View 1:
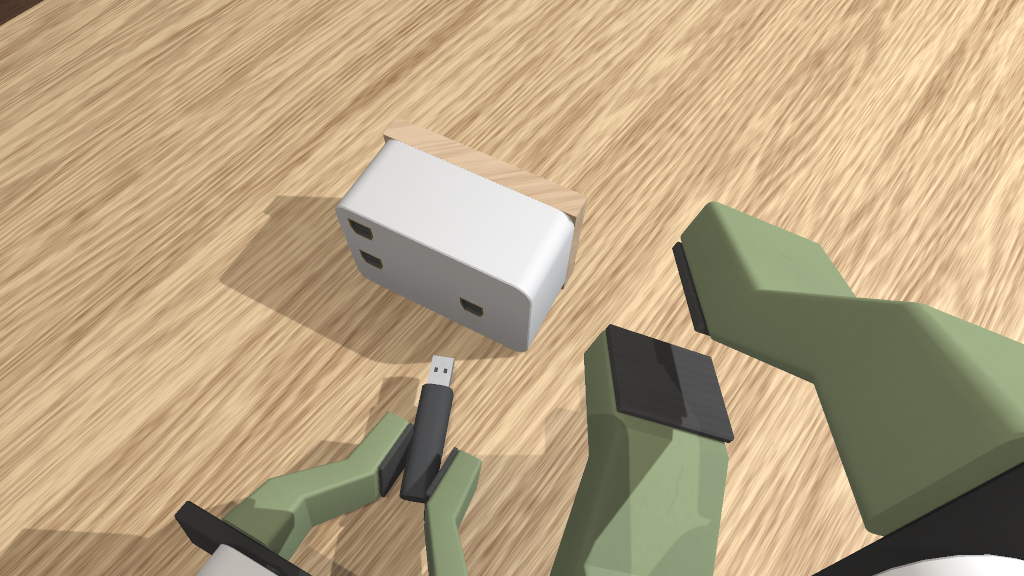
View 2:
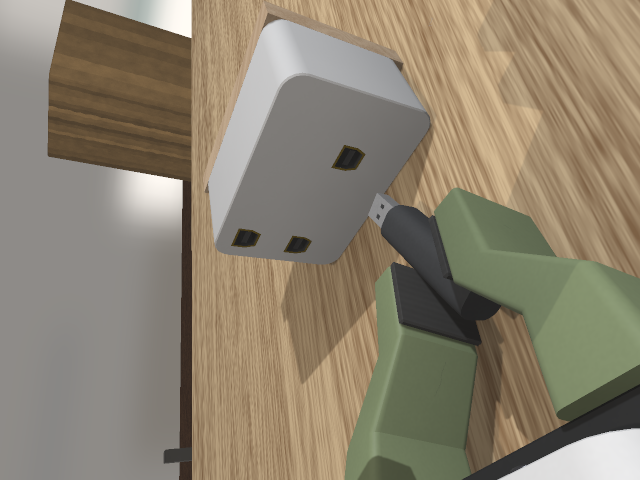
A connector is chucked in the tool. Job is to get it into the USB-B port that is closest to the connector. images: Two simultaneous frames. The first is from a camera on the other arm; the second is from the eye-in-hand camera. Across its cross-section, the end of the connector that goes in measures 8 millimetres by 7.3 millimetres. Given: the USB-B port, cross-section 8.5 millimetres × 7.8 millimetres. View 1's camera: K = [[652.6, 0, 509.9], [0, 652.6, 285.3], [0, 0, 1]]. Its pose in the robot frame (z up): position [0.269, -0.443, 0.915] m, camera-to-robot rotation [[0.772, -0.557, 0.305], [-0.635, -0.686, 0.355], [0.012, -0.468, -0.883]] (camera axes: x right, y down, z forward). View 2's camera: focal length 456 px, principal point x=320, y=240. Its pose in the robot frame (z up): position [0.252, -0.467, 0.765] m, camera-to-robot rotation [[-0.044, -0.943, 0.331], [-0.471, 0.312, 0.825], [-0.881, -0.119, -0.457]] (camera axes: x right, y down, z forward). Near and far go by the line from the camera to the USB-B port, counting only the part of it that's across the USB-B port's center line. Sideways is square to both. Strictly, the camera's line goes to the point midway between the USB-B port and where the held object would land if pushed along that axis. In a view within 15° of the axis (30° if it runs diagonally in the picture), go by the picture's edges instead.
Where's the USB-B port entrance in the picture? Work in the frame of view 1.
x=471, y=307
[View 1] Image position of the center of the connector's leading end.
x=444, y=359
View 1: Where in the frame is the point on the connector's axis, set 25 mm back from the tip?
x=431, y=423
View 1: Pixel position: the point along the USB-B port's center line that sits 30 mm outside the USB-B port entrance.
x=432, y=372
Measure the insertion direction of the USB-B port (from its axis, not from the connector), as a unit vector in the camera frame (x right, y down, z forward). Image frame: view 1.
[0.46, -0.78, 0.42]
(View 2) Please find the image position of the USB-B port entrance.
x=349, y=159
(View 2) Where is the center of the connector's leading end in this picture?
x=381, y=205
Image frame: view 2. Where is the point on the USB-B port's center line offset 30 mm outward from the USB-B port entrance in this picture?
x=375, y=221
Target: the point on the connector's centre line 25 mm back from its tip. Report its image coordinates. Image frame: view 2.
x=422, y=243
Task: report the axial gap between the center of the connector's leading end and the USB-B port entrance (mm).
21.8
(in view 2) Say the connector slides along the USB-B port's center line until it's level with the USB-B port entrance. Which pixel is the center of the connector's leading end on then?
x=362, y=162
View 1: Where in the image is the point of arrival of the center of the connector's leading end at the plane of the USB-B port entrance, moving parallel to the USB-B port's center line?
x=472, y=313
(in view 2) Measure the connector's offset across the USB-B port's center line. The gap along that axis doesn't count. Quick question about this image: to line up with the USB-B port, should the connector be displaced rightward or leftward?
It should be displaced leftward.
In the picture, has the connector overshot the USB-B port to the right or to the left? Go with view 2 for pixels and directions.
It has overshot to the right.
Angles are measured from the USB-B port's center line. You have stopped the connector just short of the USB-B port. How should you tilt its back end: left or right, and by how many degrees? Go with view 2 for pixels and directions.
Left, 14°
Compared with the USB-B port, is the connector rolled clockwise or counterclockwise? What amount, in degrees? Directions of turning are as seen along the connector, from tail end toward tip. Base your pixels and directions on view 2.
0°
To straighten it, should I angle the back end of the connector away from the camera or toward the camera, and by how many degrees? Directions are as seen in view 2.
Away from the camera, 13 degrees
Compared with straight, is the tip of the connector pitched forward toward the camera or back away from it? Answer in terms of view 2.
The tip is pitched back away from the camera.
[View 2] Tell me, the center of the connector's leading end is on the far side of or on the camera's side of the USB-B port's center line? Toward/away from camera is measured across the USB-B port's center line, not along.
far side
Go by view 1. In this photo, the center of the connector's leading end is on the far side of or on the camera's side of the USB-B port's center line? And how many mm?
5.2 mm to the far side
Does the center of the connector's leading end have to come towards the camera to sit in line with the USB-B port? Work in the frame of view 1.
yes
